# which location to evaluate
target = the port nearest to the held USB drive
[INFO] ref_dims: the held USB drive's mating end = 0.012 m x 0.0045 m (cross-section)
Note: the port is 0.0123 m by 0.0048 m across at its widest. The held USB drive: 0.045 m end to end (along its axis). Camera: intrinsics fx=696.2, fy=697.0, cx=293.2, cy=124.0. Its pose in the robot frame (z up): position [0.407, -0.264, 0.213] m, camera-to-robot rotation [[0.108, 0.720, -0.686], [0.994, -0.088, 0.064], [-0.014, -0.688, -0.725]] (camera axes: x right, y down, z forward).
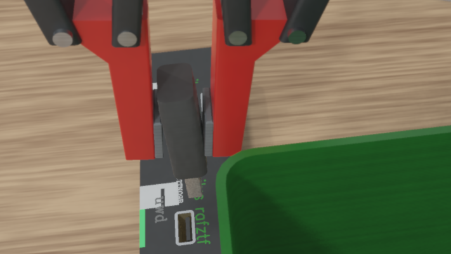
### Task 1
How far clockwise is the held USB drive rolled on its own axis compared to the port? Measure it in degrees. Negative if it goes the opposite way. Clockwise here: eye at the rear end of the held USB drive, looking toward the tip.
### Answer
0

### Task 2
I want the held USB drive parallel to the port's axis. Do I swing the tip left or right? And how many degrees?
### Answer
0°

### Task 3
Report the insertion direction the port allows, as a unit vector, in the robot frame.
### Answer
[0.00, 0.00, -1.00]

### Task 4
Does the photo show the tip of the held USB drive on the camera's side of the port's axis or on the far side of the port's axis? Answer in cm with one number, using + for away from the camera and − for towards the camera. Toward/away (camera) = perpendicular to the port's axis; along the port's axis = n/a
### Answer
0.14

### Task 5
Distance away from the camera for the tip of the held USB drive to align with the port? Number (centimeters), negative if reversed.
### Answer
-0.14

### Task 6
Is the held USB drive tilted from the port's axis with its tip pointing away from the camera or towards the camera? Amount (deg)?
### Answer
0°

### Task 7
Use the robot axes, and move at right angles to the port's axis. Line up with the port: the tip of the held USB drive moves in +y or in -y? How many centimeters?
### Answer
0.58 cm -y

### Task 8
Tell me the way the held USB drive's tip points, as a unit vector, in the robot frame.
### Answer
[-0.01, 0.01, -1.00]
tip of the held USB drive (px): (194, 183)
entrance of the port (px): (185, 227)
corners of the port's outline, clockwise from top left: (177, 214), (191, 212), (192, 241), (178, 243)
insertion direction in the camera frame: [0.01, 0.69, 0.73]
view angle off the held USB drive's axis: 39°
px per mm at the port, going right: 2.9
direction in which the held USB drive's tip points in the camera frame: [0.02, 0.68, 0.73]
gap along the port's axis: 2.06 cm
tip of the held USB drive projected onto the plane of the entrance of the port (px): (201, 220)
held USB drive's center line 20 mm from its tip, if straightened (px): (187, 142)
